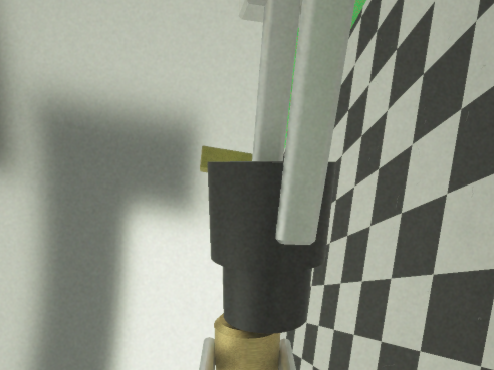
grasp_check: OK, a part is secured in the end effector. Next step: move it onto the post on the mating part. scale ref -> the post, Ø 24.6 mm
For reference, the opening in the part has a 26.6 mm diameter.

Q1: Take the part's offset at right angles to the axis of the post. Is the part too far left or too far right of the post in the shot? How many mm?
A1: Right, 6 mm
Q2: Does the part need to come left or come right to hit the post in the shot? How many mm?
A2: Left, 6 mm
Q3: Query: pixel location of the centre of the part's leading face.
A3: (264, 315)
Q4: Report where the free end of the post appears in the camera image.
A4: (247, 318)
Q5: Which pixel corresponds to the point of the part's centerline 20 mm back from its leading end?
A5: (267, 260)
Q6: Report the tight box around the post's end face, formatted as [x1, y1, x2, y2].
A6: [219, 307, 275, 330]
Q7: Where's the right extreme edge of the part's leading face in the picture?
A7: (306, 316)
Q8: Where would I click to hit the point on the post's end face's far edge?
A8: (248, 307)
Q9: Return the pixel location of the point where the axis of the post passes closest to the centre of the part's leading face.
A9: (247, 313)
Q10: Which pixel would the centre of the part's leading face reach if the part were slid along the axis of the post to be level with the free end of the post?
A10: (264, 320)
